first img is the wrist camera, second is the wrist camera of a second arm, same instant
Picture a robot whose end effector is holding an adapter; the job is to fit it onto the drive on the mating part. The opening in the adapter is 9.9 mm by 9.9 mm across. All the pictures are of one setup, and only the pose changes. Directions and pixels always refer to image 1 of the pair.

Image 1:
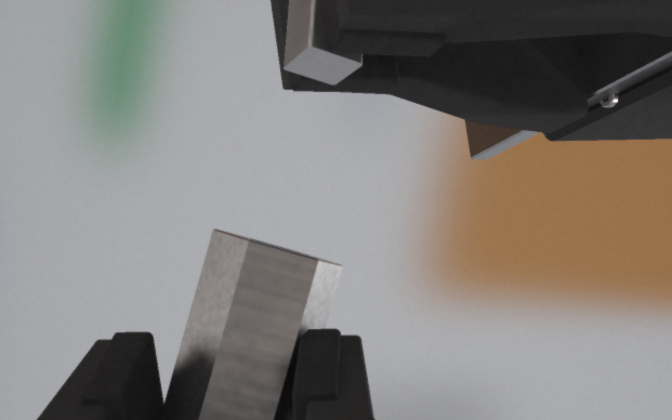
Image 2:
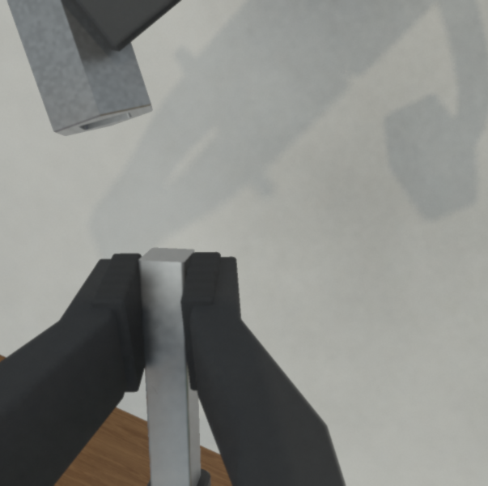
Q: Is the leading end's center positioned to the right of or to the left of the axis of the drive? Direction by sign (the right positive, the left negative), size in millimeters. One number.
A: -4.7

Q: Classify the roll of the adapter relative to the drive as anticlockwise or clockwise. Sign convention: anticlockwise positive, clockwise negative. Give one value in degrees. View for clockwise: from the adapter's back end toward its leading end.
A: +18

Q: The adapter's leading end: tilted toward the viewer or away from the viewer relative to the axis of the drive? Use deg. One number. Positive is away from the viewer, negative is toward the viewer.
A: -15

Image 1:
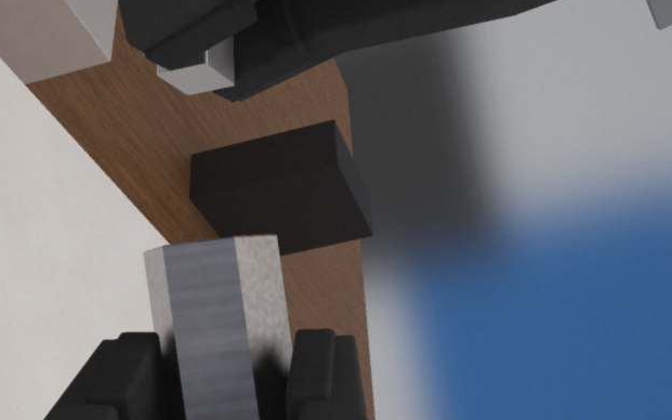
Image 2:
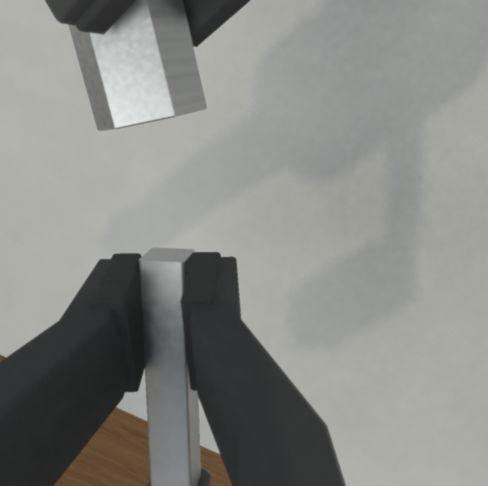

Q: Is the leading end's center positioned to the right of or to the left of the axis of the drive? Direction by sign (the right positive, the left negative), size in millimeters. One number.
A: +1.8

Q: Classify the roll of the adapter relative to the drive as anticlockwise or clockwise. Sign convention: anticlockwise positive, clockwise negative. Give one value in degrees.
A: -20

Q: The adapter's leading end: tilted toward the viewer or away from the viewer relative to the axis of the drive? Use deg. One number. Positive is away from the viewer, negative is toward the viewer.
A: -10

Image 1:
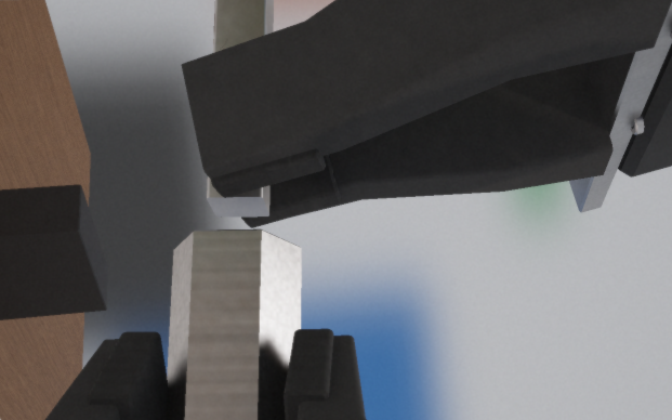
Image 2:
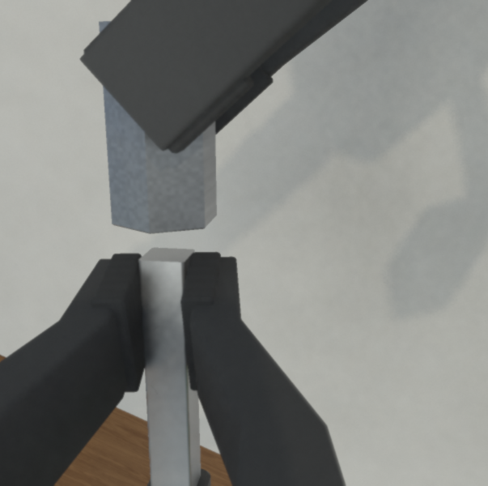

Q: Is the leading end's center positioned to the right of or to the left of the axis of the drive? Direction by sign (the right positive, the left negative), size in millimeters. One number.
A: 0.0

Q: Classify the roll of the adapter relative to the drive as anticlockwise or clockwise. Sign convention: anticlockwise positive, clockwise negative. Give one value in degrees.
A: 0

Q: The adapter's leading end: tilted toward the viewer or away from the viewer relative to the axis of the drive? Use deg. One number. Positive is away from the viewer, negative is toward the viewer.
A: 0

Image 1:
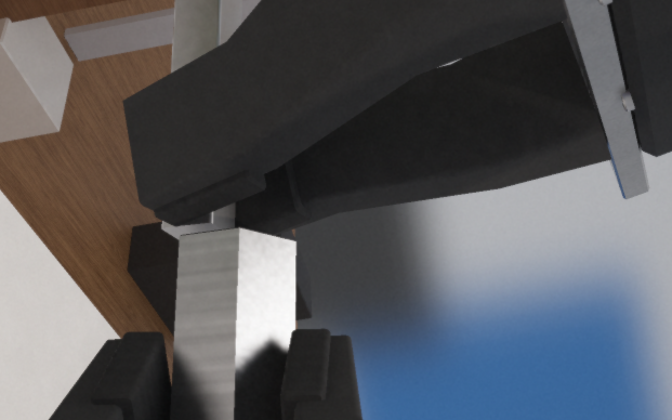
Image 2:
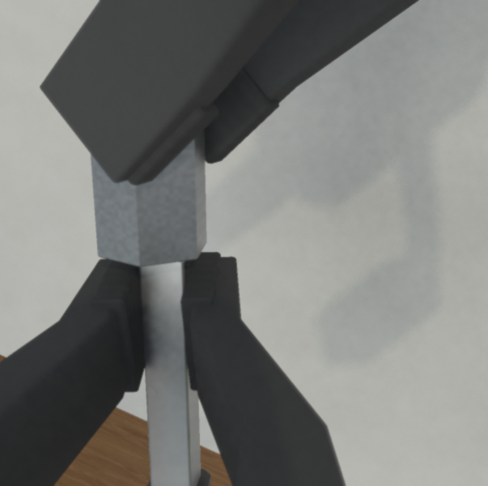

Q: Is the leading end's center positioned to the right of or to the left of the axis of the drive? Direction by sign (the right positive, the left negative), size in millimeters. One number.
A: +6.6

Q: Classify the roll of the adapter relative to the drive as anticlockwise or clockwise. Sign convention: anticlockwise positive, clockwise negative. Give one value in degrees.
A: +4

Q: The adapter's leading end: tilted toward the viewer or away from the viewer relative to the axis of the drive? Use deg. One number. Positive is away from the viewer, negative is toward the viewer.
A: 0

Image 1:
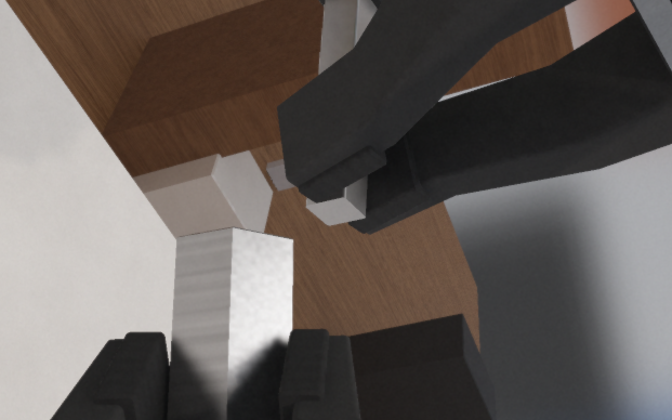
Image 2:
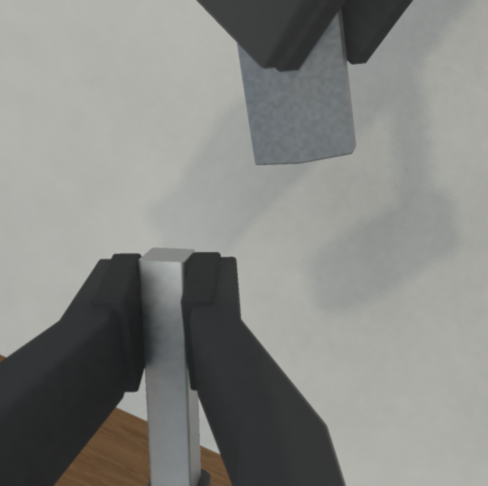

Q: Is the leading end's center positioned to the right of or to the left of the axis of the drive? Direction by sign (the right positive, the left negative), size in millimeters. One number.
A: -17.6

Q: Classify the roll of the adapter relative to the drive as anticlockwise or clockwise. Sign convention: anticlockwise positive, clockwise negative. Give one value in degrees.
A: -3

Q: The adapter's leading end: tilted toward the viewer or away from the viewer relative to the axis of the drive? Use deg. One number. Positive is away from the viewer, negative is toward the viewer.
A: -8

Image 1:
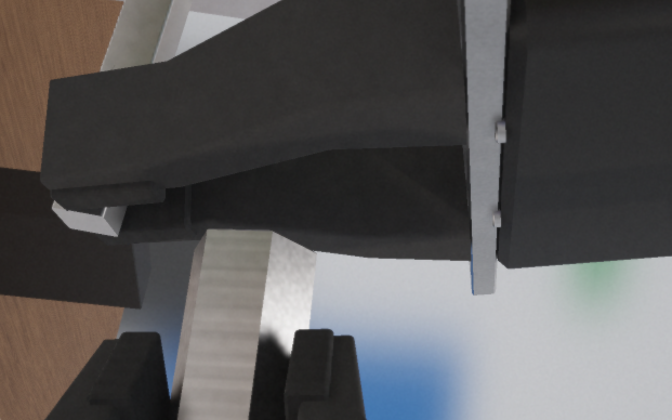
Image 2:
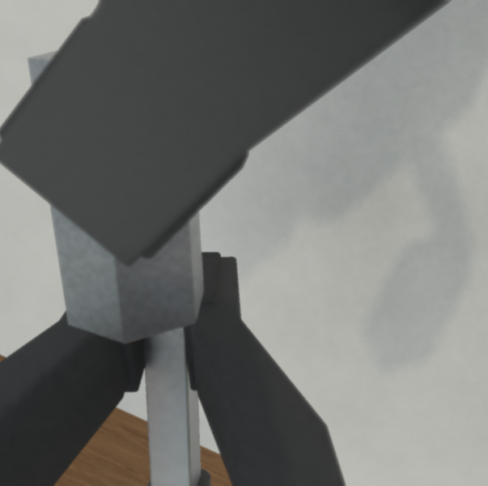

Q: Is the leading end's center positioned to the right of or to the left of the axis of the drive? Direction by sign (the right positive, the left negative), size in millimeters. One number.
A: +29.0

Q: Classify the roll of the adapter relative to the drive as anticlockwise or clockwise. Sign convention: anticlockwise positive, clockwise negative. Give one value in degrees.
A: +7
